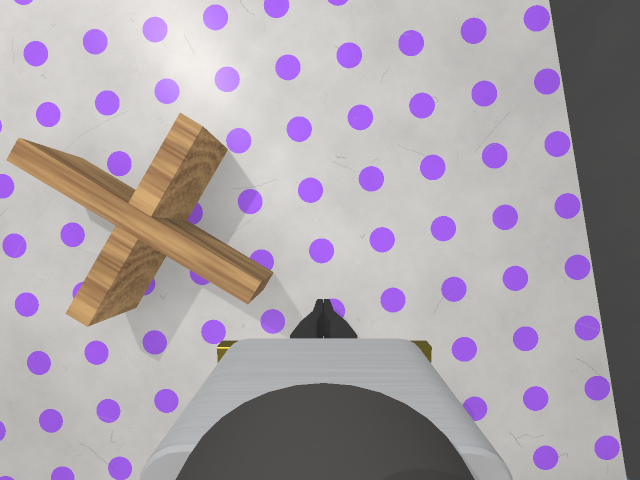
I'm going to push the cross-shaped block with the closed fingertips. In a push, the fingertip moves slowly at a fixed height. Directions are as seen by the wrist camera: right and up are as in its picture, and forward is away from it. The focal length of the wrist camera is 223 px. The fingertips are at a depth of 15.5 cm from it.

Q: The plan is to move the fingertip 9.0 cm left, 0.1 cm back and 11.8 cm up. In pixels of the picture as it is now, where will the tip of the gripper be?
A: [193, 144]

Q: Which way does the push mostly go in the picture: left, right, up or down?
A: up

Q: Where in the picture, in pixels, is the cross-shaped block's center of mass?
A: [155, 222]

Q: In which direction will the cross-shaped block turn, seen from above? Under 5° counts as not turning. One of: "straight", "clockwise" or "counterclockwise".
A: counterclockwise
